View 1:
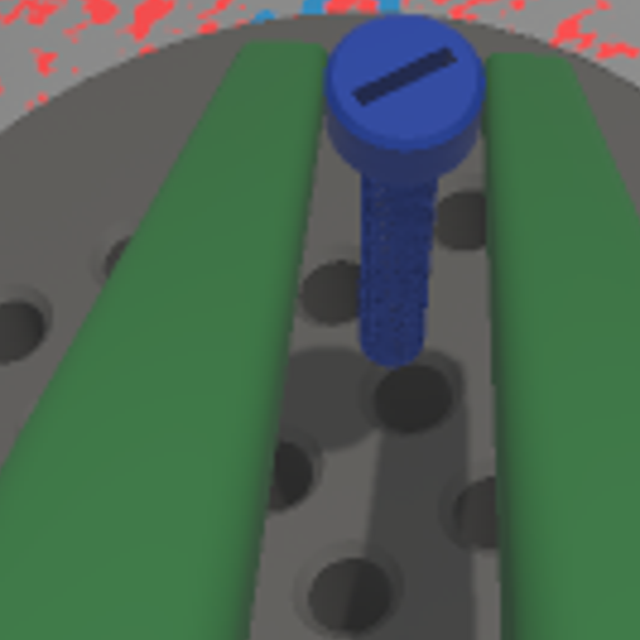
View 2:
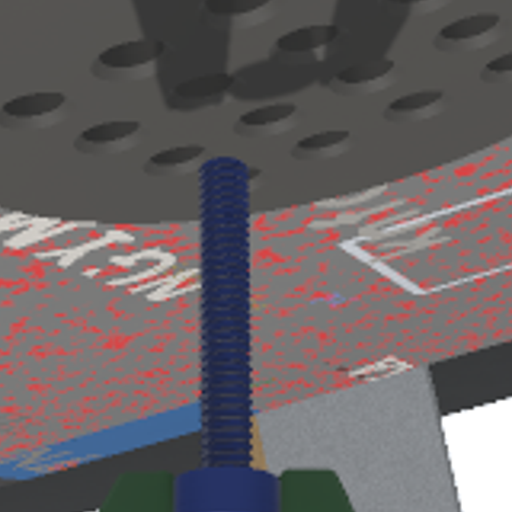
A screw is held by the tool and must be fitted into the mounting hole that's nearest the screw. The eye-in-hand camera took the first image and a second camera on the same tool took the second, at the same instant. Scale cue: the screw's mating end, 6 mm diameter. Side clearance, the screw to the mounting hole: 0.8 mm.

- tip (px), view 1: (391, 339)
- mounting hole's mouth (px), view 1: (410, 391)
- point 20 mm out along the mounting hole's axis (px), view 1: (375, 267)
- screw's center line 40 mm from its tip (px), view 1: (403, 108)
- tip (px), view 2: (223, 168)
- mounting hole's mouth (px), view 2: (206, 93)
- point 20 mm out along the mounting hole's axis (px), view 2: (239, 244)
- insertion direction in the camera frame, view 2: [-0.20, -0.96, 0.22]
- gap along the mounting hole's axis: 10.6 mm
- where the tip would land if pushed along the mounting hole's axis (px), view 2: (206, 89)
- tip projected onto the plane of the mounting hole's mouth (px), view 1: (409, 401)

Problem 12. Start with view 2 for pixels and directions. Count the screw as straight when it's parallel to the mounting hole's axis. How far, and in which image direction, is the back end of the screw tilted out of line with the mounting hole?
10.2° to the left

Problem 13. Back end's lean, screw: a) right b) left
b

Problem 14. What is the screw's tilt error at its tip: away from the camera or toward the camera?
The tip is off by 9.5° away from the camera.

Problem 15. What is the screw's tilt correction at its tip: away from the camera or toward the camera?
The tip needs 9.5° toward the camera.

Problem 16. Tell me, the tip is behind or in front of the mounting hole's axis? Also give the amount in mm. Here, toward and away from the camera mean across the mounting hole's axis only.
in front, 1.2 mm

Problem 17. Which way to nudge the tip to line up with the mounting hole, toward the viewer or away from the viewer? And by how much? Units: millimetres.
away, 1.2 mm

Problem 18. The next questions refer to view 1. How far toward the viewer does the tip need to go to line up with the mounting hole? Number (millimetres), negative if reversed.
-1.1

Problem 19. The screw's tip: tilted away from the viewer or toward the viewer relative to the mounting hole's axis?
away

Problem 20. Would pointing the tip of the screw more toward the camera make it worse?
No
